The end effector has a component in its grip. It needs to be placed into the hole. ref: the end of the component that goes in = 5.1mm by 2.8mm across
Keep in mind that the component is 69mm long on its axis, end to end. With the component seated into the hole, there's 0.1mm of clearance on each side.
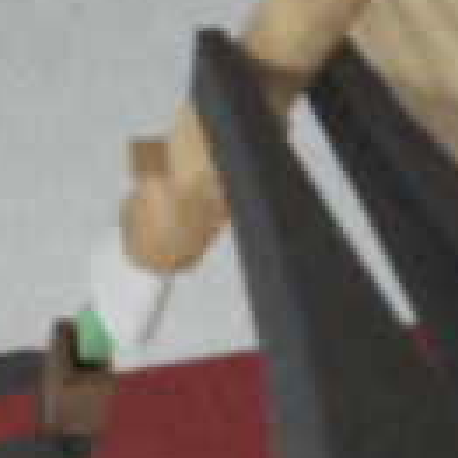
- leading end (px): [90, 338]
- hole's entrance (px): [84, 351]
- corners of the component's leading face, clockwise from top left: [75, 317], [99, 318], [105, 360], [80, 358]
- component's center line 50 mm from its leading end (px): [254, 88]
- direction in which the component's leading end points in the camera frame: [-0.15, 0.55, 0.82]
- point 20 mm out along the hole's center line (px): [107, 266]
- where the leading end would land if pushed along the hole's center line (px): [84, 360]
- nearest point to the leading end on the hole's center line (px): [90, 329]

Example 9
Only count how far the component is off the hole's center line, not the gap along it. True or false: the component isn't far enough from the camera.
True

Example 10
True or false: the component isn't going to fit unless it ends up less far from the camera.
False
